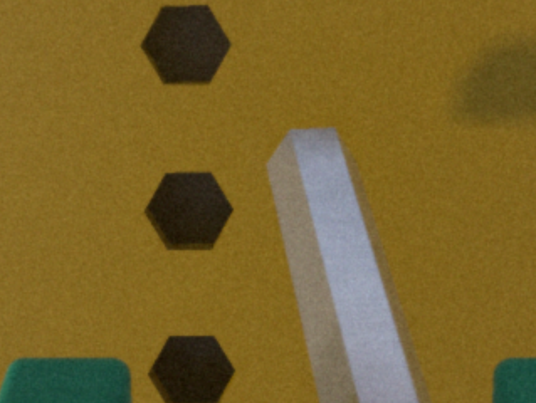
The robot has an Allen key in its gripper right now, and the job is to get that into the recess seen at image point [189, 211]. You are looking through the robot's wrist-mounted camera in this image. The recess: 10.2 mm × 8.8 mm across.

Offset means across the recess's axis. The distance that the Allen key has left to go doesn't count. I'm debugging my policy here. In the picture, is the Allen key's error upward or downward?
Upward

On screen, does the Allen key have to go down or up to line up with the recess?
Down

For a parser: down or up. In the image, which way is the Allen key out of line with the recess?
up

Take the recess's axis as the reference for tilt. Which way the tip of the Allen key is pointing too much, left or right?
It points too much to the left.

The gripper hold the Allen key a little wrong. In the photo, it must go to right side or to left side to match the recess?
Left side

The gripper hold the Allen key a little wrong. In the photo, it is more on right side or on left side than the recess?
Right side

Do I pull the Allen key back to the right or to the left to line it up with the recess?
left

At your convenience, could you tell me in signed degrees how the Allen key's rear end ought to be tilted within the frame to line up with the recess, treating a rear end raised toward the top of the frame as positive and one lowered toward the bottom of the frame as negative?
+23°
